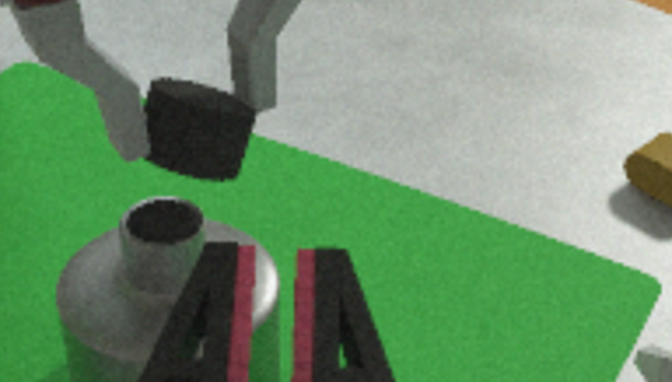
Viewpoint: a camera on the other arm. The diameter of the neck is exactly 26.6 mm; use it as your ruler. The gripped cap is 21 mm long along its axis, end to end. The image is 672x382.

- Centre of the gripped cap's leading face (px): (185, 160)
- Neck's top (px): (161, 220)
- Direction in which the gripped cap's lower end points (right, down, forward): [-0.29, 0.88, 0.37]
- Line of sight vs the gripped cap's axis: 74.7 degrees
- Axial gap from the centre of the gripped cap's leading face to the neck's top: 16.0 mm
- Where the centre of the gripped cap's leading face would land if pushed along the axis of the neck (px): (188, 203)
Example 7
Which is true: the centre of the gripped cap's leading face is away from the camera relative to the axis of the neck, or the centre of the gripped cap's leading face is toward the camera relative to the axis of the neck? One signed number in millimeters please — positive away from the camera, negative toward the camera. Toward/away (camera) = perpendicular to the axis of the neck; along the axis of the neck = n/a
7.8
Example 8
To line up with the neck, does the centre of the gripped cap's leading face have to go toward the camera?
Yes
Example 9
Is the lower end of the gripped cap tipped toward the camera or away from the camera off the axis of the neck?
Toward
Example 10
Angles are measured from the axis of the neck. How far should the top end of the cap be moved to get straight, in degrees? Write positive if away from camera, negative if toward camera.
-17.5°
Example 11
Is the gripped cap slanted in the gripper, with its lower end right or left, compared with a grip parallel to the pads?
Left
